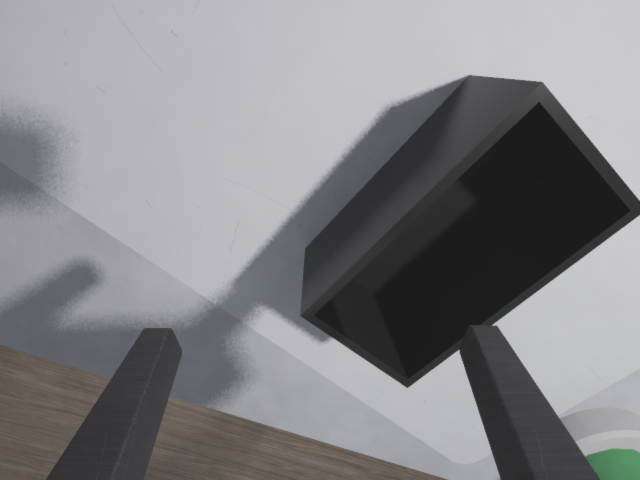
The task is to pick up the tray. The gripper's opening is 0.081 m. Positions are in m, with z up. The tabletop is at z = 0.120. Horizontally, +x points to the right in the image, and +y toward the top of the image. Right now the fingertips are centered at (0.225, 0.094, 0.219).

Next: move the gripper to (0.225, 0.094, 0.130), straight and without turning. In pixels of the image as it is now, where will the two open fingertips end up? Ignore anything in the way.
(239, 217) and (400, 216)

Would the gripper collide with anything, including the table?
No
